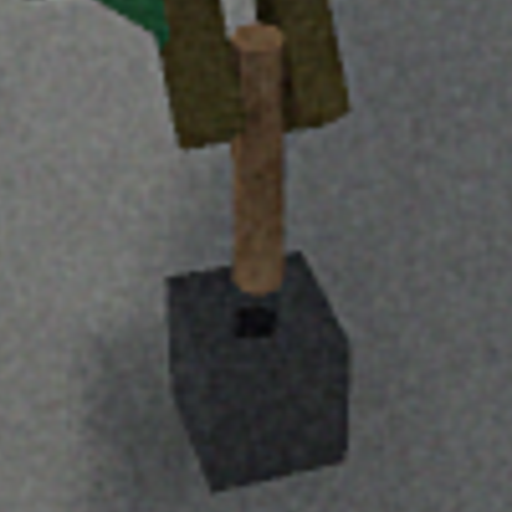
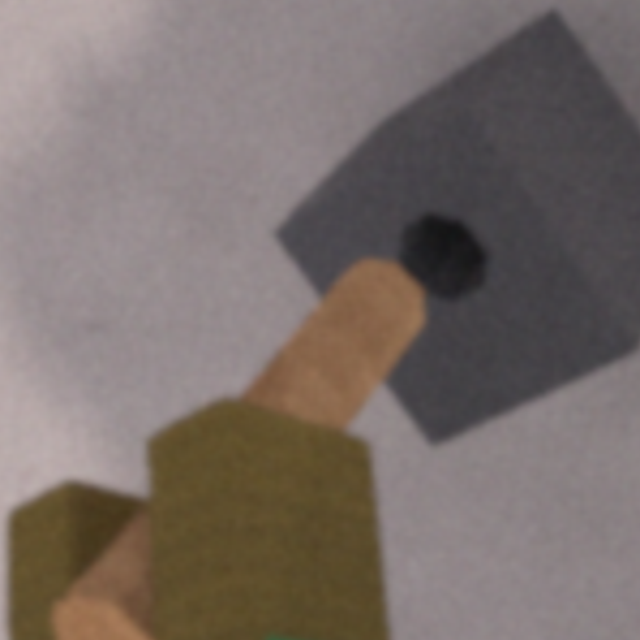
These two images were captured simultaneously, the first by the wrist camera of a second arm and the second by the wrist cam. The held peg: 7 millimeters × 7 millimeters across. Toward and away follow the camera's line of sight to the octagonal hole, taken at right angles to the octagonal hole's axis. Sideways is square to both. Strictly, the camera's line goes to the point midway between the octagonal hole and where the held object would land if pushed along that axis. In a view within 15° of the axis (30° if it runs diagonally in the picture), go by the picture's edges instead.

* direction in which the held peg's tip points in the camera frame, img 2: [0.48, -0.46, 0.75]
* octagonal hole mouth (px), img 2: (442, 258)
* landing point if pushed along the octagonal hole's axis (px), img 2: (427, 242)
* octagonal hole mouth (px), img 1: (253, 322)
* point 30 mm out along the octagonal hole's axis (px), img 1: (252, 167)
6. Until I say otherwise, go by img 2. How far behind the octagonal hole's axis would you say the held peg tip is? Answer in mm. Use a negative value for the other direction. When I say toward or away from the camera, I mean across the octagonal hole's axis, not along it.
0
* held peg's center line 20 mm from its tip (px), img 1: (258, 172)
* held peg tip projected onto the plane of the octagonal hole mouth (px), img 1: (258, 329)
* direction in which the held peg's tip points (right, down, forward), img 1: [-0.04, 0.74, 0.67]
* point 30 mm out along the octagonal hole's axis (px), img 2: (292, 455)
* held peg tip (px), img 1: (258, 279)
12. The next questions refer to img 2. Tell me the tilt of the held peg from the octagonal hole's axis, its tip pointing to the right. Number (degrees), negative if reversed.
0
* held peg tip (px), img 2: (382, 299)
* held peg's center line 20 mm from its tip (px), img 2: (273, 437)
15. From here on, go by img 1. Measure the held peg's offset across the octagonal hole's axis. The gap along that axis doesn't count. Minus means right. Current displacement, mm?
-1 mm
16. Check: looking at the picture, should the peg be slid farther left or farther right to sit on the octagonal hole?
Farther left
